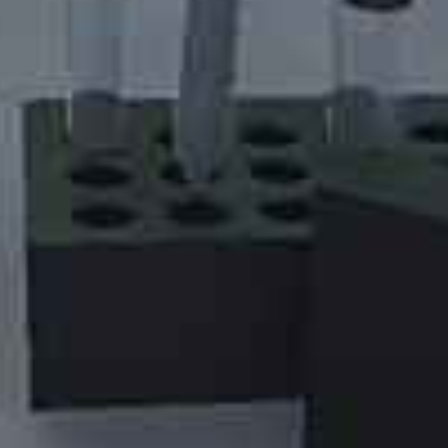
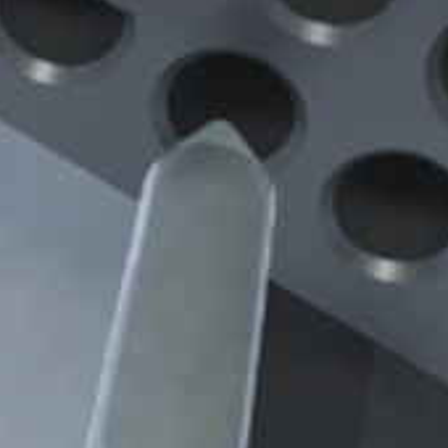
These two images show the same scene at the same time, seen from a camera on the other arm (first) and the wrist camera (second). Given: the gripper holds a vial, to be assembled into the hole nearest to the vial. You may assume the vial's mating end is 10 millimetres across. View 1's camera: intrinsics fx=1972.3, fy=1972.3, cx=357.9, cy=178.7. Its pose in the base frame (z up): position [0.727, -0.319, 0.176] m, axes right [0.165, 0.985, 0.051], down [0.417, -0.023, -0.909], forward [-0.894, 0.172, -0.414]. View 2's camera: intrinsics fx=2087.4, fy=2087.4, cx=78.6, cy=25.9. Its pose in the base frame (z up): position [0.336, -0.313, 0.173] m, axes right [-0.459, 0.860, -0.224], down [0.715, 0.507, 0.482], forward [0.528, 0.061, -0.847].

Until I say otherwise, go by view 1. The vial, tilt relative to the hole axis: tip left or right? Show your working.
Tip at (197, 186)
30 mm back along its center line: (212, 18)
If it were straight, that would be at (200, 19)
The difference has a component of 11.9 px right
At about 6.13 px/mm, that's 11.9 / 6.13 = 1.9 mm
Its rear end leans asin(1.9 / 30) = 4° that way, so its tip points left
=> Left
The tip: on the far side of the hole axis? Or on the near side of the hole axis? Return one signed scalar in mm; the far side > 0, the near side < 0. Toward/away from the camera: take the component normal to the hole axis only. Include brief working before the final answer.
View 1: tip at (197, 186), hole at (199, 209)
View 2: tip at (220, 134), hole at (228, 116)
Let g be the gap along the axis, d the offset away from view 1's camera, and s the offset to the right in view 1
s ≈ -0.4 mm
In view 1 it looks 3.8 mm out along the axis: 0.9 g + 0.43 d = 3.8
In view 2 it looks 1.5 mm out along the axis: 0.54 g - 0.78 d + 0.3 s = 1.5
Solving: g = 3.9 mm, d = 0.6 mm
=> 0.6
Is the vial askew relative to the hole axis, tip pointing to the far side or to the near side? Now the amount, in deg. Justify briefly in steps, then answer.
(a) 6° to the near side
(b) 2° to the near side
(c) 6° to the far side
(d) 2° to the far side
Tip at (197, 186)
30 mm back along its center line: (212, 18)
If it were straight, that would be at (200, 19)
The difference has a component of 2.5 px to the far side
At about 2.1 px/mm, that's 2.5 / 2.1 = 1.2 mm
Its rear end leans asin(1.2 / 30) = 2° that way, so its tip points to the near side
=> b
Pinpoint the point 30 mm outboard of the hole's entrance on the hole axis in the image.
(202, 43)
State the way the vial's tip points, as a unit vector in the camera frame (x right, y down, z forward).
[-0.11, 0.92, 0.37]
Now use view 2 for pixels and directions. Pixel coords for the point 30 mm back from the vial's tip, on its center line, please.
(178, 377)
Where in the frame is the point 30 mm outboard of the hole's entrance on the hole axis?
(156, 345)
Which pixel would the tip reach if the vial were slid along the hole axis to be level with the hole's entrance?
(228, 108)
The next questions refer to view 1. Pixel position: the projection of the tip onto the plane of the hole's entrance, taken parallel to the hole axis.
(196, 207)
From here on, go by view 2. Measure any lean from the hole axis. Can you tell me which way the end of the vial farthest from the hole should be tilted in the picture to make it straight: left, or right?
Left
